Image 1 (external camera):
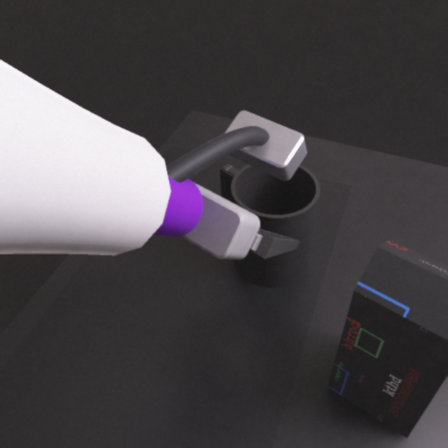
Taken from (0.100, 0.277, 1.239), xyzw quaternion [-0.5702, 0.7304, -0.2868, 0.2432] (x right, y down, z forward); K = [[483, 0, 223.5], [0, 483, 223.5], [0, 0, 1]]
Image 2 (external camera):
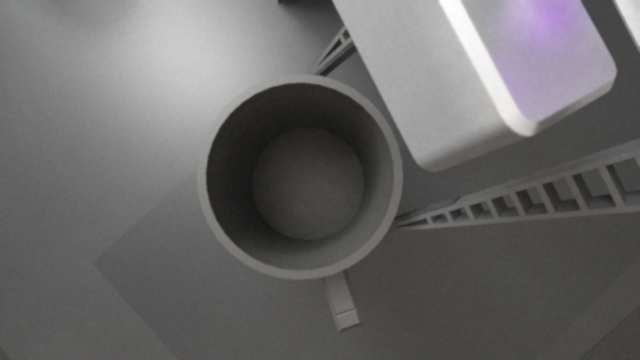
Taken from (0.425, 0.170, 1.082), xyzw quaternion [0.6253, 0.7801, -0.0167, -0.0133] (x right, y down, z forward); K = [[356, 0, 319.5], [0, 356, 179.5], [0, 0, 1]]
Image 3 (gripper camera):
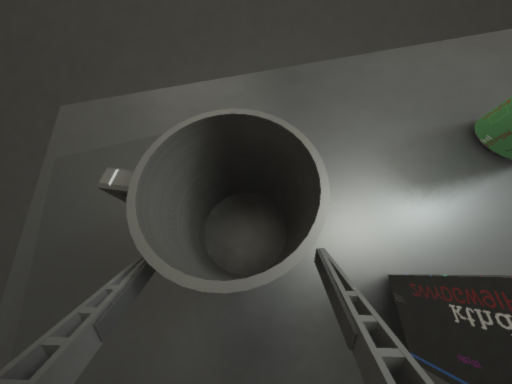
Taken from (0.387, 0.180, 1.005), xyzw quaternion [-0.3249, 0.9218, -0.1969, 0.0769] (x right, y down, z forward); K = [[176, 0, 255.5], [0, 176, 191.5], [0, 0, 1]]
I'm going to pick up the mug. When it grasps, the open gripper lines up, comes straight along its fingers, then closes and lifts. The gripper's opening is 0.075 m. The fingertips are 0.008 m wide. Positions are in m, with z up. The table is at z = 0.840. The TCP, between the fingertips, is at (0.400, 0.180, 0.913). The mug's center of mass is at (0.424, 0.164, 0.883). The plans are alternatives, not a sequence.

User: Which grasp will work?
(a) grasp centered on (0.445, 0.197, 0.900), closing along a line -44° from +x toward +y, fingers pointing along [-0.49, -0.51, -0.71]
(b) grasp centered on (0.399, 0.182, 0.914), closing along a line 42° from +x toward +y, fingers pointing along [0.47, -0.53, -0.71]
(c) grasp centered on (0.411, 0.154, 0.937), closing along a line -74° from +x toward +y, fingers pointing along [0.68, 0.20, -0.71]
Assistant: (a)

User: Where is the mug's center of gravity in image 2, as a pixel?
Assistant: (309, 191)
